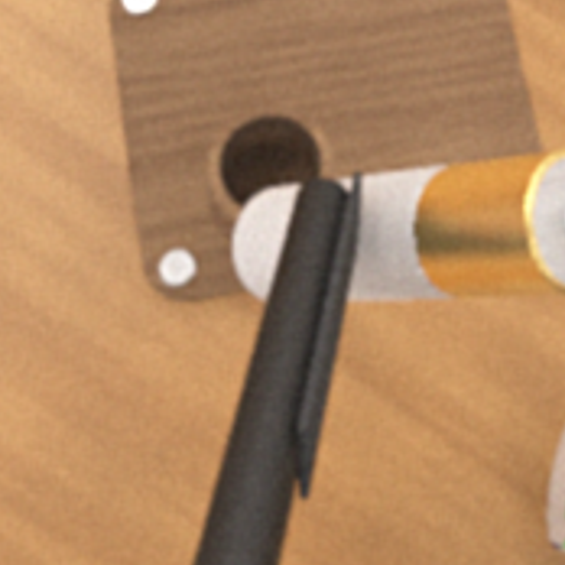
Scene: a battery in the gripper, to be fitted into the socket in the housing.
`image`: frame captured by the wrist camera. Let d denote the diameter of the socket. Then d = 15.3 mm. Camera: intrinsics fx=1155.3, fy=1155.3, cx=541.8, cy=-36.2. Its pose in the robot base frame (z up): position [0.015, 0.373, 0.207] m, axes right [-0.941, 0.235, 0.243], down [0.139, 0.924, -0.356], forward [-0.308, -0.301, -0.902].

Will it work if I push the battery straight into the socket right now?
No. Swing the battery's tail end 33.9° left and 2.6° up in the image, pivoting on its bottom. Move the battery 0.16 cm left and 1.50 cm up in the image. Then guide it straight in.
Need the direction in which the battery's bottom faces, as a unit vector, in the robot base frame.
[0.53, -0.18, -0.83]
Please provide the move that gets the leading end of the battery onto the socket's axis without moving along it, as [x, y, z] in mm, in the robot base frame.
[-2.1, -14.9, 0.0]
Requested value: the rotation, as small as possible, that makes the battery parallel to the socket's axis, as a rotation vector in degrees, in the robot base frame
[11, 32, 0]
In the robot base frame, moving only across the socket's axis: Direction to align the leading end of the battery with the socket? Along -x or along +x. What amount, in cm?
0.21 cm -x
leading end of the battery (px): [279, 244]
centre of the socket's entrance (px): [271, 164]
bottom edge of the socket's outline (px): [266, 215]
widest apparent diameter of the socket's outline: 104 px
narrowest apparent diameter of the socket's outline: 99 px
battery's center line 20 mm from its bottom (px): [381, 236]
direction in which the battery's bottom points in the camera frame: [-0.74, 0.20, 0.64]
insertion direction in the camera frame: [-0.24, 0.36, 0.90]
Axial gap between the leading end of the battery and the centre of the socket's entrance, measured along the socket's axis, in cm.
Unclear when looking along the axis: roughly 1.20 to 3.10 cm. A look from the side would help.
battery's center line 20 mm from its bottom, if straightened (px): [286, 220]
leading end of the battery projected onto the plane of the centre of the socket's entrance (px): [273, 266]
